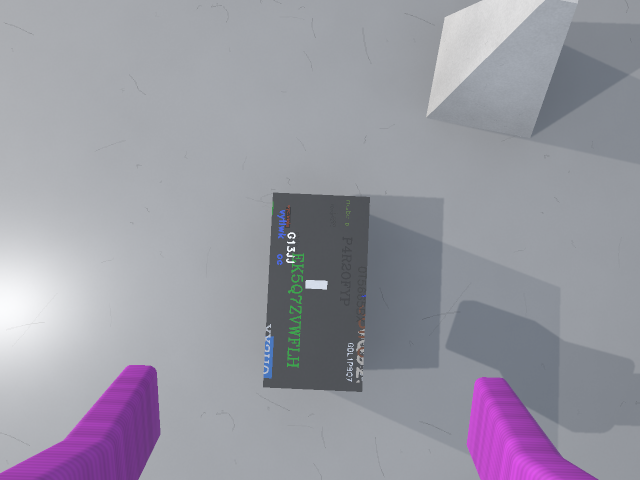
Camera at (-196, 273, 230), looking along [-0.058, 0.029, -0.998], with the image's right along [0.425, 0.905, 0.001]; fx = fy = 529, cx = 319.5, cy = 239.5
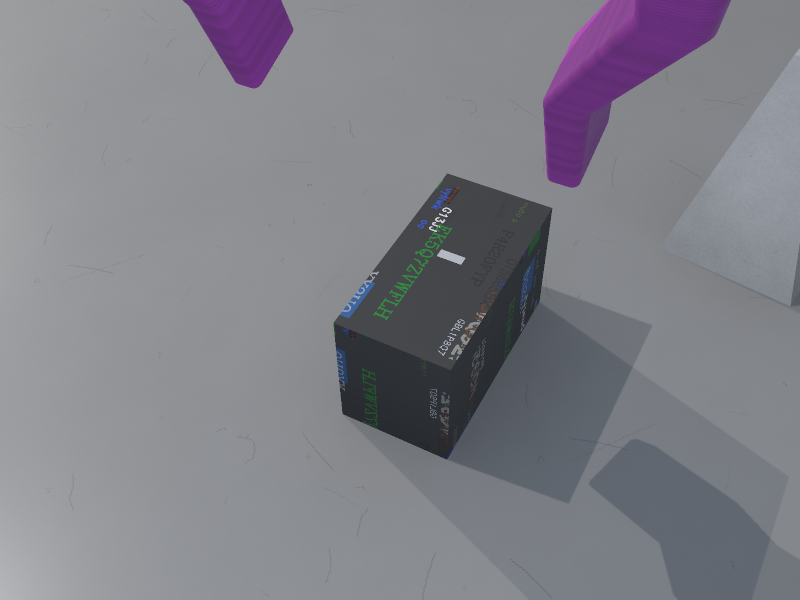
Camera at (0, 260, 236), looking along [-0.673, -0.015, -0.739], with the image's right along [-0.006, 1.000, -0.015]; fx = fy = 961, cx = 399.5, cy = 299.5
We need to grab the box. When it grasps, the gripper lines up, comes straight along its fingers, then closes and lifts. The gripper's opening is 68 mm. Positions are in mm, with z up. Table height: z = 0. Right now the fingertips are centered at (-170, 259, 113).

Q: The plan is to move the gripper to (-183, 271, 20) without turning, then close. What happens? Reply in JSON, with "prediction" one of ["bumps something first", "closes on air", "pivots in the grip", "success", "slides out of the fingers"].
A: {"prediction": "success"}

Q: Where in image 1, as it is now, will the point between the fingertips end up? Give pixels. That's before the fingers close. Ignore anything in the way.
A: (328, 306)
